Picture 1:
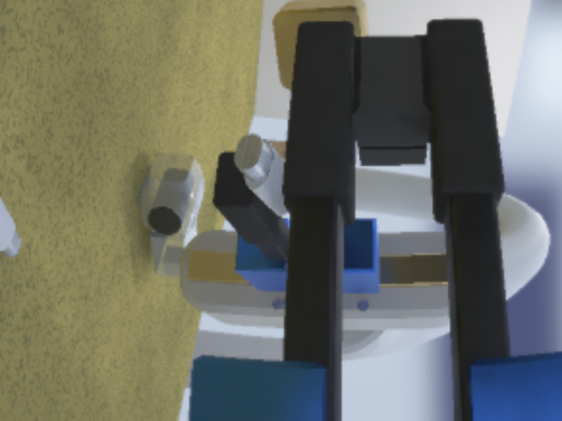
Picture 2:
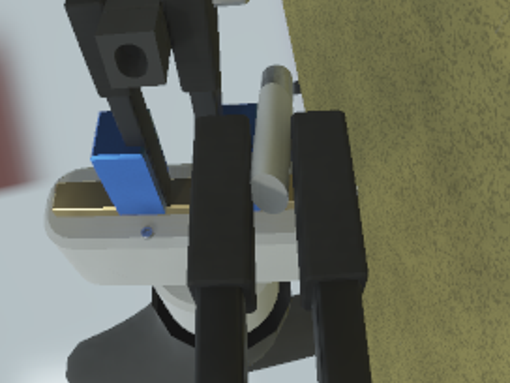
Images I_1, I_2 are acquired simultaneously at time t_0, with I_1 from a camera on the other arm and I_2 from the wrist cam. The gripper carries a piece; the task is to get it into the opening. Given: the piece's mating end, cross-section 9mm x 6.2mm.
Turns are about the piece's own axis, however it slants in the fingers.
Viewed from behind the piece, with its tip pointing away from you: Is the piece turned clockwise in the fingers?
No
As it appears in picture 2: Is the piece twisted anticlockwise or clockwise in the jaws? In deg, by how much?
Anticlockwise, 8°
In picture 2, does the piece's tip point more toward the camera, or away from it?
Away
